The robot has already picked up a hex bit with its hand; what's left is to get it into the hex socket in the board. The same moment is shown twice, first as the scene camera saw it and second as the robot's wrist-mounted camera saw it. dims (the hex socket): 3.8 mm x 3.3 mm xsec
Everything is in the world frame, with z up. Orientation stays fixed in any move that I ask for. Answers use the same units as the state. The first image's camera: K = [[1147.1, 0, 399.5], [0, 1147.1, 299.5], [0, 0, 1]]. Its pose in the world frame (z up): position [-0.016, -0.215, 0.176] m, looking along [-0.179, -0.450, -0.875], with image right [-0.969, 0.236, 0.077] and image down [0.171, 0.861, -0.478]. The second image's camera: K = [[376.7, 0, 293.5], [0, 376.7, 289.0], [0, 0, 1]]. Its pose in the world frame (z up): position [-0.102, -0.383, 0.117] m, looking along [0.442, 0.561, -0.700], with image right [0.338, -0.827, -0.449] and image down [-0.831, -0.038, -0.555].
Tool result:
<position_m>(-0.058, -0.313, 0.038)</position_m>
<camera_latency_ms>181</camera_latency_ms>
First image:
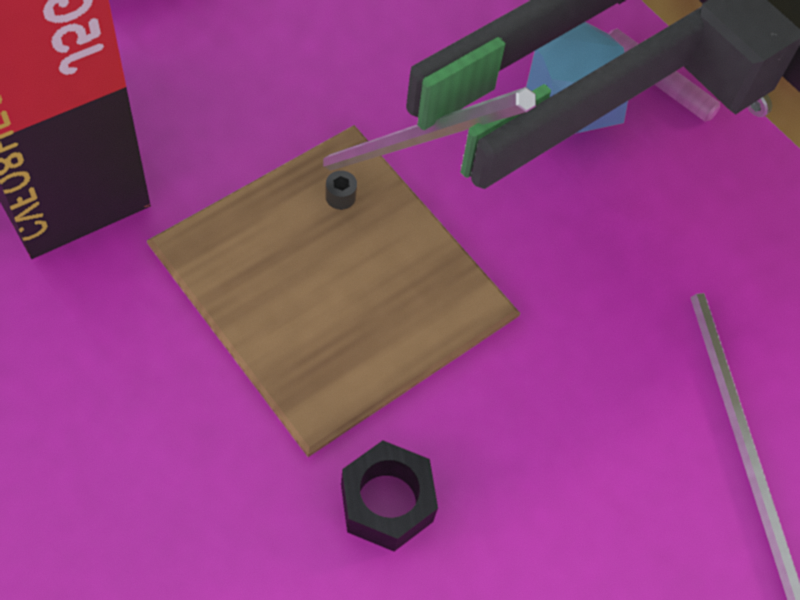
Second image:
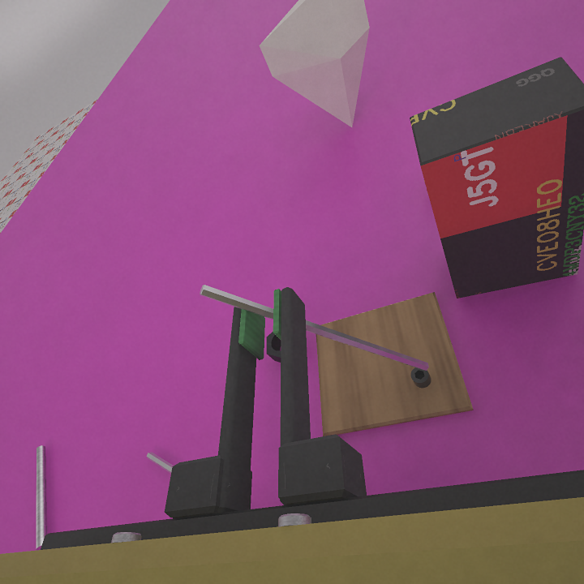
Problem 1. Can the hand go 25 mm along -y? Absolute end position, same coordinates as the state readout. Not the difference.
(-0.058, -0.338, 0.038)

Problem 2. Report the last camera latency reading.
181 ms

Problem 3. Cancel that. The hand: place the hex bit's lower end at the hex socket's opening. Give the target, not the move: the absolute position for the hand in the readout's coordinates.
(-0.060, -0.310, 0.034)
